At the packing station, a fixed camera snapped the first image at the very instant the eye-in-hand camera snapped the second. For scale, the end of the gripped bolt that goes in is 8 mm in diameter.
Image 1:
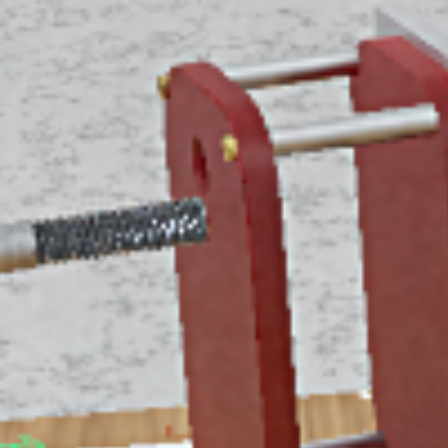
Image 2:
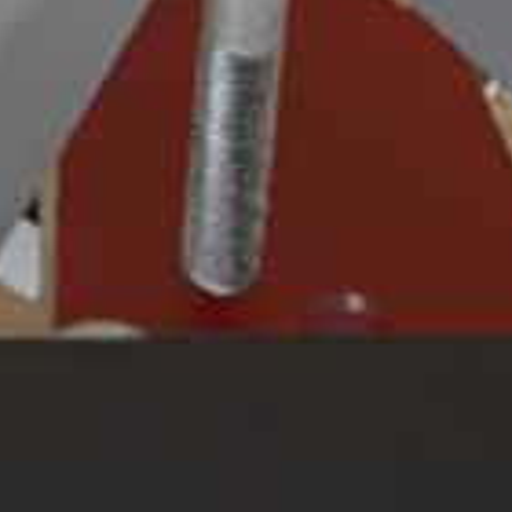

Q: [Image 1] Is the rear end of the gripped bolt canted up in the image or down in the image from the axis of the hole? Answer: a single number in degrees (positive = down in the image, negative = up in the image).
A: 0.1
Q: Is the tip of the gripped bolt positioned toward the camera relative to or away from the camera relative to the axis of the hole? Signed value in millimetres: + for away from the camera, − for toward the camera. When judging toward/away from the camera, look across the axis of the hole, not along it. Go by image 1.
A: -10.8
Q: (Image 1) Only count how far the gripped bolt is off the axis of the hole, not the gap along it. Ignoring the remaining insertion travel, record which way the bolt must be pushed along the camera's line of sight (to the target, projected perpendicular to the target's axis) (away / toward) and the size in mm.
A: Away, 10.8 mm
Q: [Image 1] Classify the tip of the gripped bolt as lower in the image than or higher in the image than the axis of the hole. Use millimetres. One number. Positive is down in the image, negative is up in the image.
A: 8.5
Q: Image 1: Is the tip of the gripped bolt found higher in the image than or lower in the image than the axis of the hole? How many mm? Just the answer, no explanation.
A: 8.5 mm lower
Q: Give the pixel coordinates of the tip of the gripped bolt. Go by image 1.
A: [203, 219]
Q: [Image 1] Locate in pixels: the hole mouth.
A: [199, 166]
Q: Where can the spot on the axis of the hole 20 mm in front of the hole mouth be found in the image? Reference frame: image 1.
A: [79, 183]
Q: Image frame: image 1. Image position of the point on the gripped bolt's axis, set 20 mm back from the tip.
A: [80, 237]
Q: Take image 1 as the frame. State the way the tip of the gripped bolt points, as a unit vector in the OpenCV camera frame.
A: [0.95, -0.15, 0.29]
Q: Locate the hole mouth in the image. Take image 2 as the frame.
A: [351, 331]
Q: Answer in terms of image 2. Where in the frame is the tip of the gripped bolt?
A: [220, 266]
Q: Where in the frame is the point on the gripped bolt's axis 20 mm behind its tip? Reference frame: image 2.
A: [235, 101]
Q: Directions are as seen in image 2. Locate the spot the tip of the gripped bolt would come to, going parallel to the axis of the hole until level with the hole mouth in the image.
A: [218, 291]
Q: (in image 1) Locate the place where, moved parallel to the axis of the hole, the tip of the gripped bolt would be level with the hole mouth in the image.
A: [222, 216]
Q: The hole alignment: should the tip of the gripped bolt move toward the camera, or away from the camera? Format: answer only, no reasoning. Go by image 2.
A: Toward
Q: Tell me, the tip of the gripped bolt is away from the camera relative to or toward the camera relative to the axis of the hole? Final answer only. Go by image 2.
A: Away
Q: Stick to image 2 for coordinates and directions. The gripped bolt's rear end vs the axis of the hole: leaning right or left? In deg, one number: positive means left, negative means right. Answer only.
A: -1.2
